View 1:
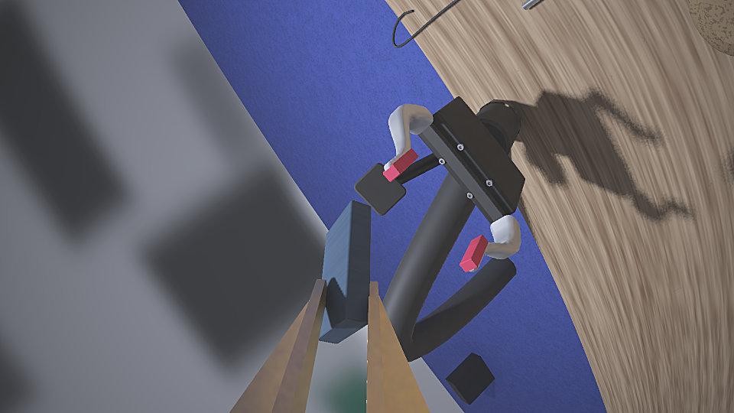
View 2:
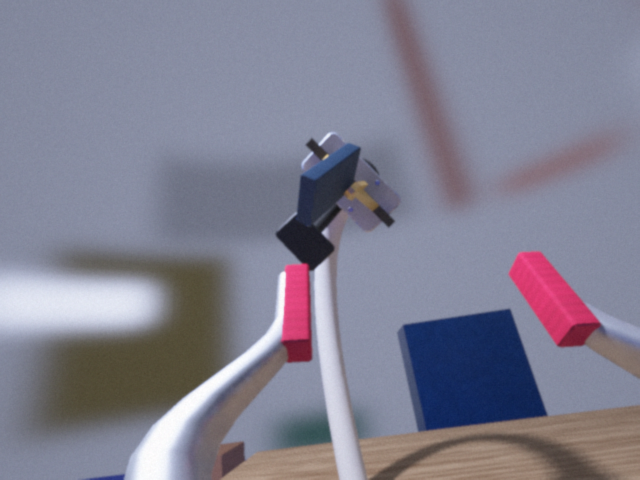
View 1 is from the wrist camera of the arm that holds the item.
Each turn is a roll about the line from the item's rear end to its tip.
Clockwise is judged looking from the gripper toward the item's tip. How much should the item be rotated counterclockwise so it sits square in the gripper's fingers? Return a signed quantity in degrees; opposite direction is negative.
26

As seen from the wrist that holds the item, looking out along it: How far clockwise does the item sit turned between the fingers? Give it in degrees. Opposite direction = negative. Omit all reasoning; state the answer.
26

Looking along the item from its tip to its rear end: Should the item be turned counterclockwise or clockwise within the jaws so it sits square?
Clockwise
